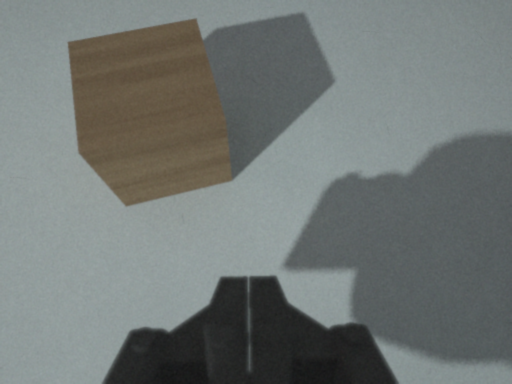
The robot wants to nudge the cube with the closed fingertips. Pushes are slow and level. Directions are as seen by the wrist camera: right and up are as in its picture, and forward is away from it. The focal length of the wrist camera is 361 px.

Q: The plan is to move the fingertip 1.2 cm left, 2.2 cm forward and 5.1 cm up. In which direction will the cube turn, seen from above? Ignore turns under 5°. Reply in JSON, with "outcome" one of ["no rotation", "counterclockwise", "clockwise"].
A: {"outcome": "counterclockwise"}
